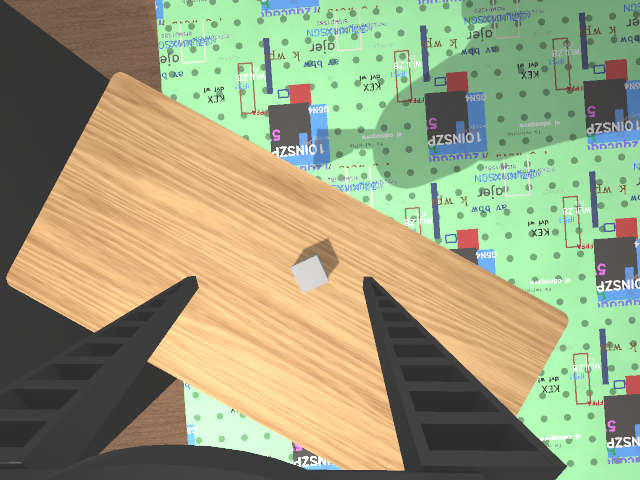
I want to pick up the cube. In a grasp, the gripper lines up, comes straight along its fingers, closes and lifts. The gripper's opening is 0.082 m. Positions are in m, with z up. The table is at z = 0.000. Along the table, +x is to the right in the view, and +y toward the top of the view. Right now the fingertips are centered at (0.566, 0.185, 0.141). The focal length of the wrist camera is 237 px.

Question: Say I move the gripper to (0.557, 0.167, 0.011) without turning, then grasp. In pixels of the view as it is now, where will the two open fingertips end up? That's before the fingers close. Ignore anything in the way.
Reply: (254, 276) and (333, 276)

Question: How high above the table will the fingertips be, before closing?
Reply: 0.011 m

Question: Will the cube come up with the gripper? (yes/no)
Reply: yes

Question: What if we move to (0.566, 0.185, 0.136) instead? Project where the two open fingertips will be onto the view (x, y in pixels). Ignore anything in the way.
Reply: (201, 280) and (361, 280)

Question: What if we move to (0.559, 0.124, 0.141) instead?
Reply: (184, 405) and (349, 406)

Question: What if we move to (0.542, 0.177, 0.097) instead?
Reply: (195, 281) and (315, 281)

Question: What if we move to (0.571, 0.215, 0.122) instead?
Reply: (223, 224) and (366, 223)

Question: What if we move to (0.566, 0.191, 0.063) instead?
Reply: (247, 258) and (346, 258)

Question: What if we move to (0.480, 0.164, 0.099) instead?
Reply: (103, 302) and (223, 302)

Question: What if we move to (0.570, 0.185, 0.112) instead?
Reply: (228, 273) and (361, 273)

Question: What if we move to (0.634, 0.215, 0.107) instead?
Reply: (332, 225) and (462, 225)
